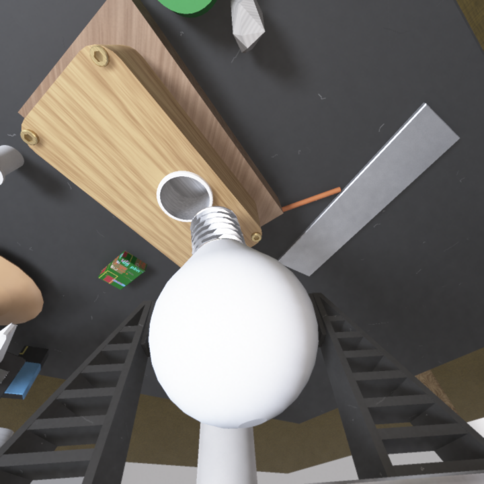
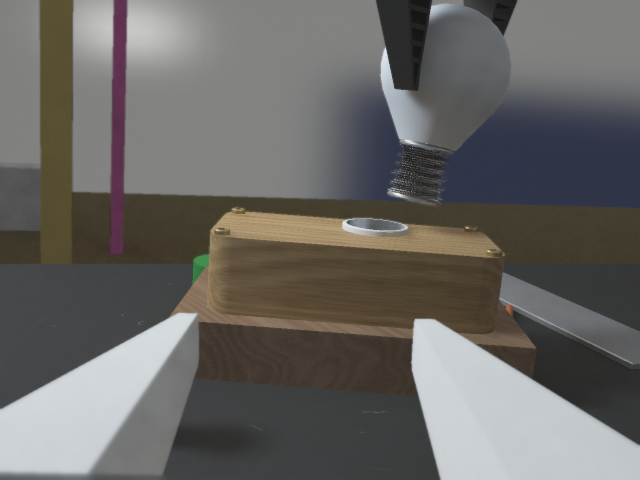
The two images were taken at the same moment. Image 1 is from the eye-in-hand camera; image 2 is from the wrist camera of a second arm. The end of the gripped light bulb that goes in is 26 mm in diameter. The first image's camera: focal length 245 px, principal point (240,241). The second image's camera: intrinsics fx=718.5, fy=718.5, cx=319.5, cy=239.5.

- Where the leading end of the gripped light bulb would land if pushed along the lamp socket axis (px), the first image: (215,213)
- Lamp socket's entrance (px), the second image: (375,224)
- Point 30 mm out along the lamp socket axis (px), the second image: (381,157)
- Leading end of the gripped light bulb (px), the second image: (413,200)
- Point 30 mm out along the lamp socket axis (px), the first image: (176,232)
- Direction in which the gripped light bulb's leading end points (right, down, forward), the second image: [-0.22, 0.97, 0.13]
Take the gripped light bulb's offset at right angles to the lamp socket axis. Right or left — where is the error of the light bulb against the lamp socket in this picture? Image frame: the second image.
Right
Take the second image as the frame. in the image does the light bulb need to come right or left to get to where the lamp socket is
left
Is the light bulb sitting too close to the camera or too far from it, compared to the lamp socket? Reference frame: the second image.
Too far
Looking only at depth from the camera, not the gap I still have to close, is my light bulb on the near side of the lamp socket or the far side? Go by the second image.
It's on the far side.
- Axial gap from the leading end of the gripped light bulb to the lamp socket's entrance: 11.1 mm
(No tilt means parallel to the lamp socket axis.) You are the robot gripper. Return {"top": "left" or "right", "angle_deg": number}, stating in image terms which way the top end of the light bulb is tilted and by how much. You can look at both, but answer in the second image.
{"top": "right", "angle_deg": 8}
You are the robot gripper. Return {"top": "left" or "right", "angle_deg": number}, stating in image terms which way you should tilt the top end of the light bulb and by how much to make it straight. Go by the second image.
{"top": "left", "angle_deg": 8}
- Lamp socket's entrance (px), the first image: (185,199)
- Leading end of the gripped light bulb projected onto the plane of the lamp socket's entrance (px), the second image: (411,224)
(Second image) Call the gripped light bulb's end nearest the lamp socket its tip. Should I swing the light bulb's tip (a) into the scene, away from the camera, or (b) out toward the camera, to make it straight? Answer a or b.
a
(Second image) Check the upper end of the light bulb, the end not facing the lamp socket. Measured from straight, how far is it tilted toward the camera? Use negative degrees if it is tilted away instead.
-5°
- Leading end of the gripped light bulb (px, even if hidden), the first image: (214,225)
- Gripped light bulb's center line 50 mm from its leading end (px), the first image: (230,305)
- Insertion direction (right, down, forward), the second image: [-0.08, 0.98, 0.21]
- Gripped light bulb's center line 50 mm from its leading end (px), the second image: (439,91)
